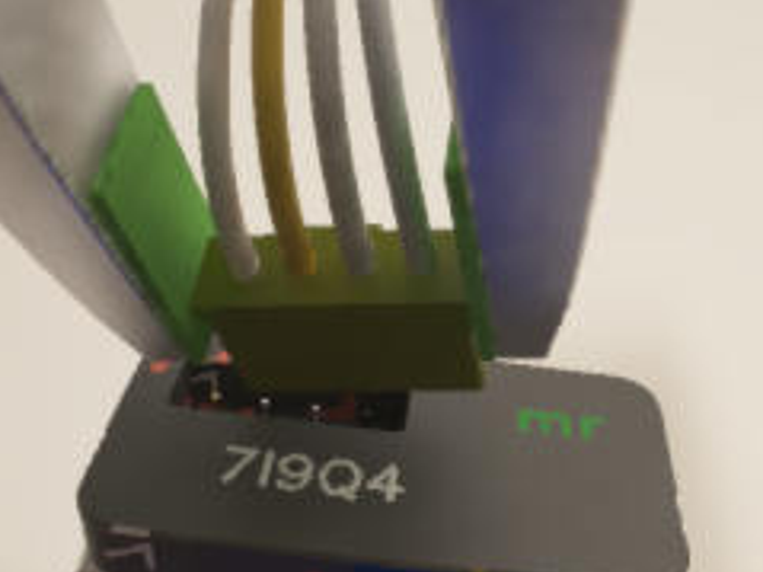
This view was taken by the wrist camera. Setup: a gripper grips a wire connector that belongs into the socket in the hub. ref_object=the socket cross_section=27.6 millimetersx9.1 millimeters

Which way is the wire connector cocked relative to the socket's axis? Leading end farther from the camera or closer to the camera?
Farther
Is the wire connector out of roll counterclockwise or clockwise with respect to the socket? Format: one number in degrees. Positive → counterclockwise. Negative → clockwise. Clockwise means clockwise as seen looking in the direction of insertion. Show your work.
Across its leading end, its midline runs from [254, 360] to [487, 358]
Matched to the socket, that would run from [253, 364] to [488, 354]
So it's rolled about 2° clockwise
Answer: -2
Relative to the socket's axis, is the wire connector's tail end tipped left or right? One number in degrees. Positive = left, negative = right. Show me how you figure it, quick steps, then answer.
Leading end at [367, 359]
10 mm back along its center line: [346, 306]
If it were straight, that would be at [373, 281]
The difference has a component of 25.8 px left
At about 9.61 px/mm, that's 25.8 / 9.61 = 2.7 mm
Its tail end leans asin(2.7 / 10) = 16° that way, so its leading end points right
Answer: +16
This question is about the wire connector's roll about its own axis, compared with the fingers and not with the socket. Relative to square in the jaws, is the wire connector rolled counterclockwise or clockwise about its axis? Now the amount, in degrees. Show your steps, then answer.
Across its leading end, its midline runs from [254, 360] to [487, 358]
Square in the fingers, that would run from [254, 360] to [487, 358]
So it's rolled about 0°
Answer: 0 deg
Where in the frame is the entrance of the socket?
[290, 394]
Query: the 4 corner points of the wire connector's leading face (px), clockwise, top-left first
[261, 329], [490, 326], [485, 392], [247, 392]
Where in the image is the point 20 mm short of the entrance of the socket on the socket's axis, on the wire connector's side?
[293, 239]
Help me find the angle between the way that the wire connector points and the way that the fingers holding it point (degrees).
0 deg
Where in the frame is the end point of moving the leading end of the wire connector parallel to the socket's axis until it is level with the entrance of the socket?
[364, 401]
